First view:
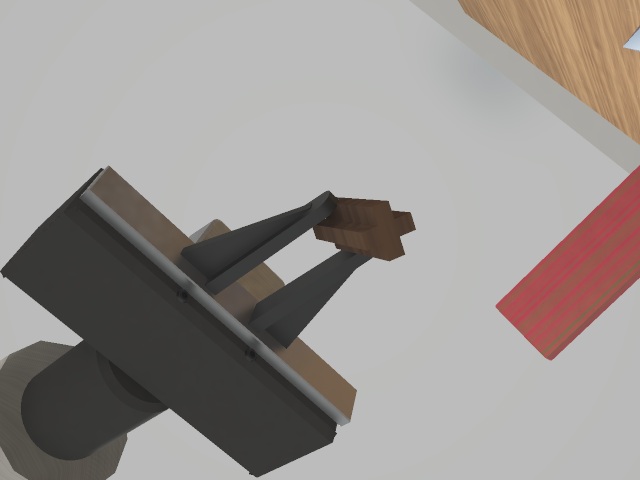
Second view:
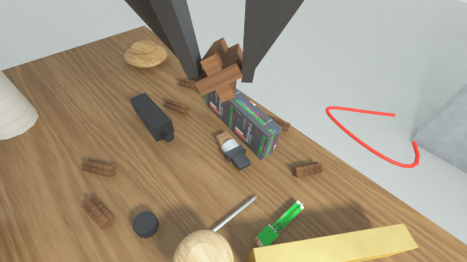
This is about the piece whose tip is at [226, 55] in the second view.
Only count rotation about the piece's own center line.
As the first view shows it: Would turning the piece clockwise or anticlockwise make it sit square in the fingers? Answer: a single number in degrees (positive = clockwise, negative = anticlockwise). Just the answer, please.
-27
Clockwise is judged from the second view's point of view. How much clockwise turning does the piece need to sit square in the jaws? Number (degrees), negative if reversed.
27
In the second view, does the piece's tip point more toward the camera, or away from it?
Away
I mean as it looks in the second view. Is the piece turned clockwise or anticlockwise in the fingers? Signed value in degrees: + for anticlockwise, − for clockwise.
27
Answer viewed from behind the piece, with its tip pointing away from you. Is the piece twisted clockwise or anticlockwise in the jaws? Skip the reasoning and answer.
Anticlockwise
